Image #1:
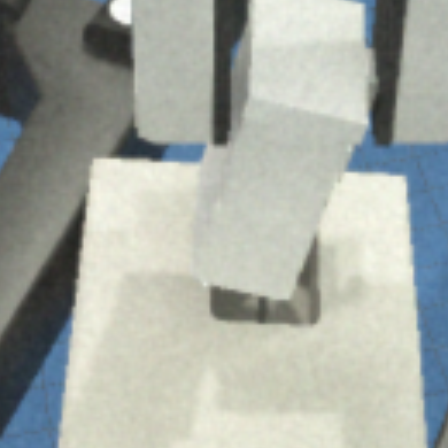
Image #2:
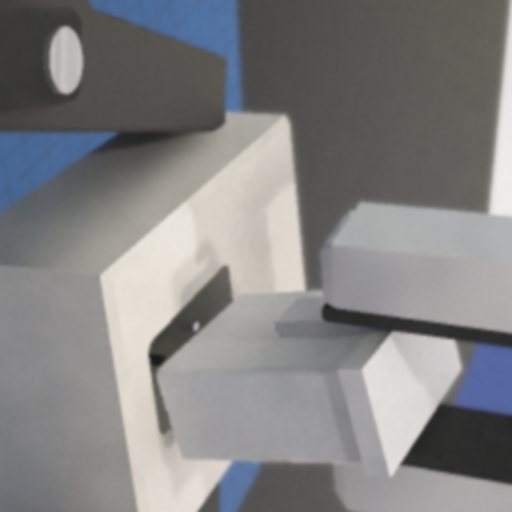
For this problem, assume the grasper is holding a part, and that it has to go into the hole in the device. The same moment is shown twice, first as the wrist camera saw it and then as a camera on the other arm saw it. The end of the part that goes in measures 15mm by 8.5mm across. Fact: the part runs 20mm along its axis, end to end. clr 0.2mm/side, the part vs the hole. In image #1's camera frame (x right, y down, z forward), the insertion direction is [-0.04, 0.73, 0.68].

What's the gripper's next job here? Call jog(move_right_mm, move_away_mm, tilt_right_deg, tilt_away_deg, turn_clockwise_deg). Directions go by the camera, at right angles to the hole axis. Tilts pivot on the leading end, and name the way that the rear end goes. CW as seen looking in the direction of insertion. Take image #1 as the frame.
jog(2.1, -0.6, -11, -5, -2)

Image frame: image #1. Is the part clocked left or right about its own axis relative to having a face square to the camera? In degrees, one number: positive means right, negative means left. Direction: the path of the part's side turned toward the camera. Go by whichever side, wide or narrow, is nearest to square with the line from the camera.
11

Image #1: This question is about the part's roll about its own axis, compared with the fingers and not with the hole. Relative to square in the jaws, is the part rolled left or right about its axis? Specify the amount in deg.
Left, 4°
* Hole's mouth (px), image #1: (265, 254)
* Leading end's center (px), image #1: (242, 233)
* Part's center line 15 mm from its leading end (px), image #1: (292, 93)
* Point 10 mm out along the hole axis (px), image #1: (275, 167)
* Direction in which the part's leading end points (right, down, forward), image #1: [-0.24, 0.75, 0.61]
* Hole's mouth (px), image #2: (196, 345)
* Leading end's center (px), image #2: (213, 372)
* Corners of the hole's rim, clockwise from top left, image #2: (228, 260), (238, 345), (160, 440), (146, 345)
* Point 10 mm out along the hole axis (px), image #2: (301, 358)
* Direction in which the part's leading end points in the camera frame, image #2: [-0.89, 0.11, 0.45]
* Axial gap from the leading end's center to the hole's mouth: 2 mm
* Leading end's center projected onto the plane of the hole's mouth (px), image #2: (195, 370)
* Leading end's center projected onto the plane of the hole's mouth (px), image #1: (241, 247)

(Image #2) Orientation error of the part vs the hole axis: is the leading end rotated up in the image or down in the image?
Down

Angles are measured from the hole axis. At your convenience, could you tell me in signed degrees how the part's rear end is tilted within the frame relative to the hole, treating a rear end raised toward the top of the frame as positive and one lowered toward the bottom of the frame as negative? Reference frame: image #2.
+7°
